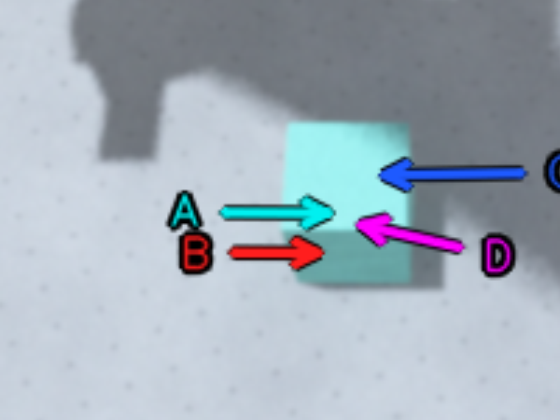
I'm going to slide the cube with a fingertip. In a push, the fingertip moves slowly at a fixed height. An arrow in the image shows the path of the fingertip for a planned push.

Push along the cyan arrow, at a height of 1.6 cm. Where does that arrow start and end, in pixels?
From (225, 212) to (327, 213)

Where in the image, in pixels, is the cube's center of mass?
(351, 205)

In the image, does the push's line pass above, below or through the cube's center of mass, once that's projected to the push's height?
Through it

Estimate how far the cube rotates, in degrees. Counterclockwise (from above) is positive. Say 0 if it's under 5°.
0
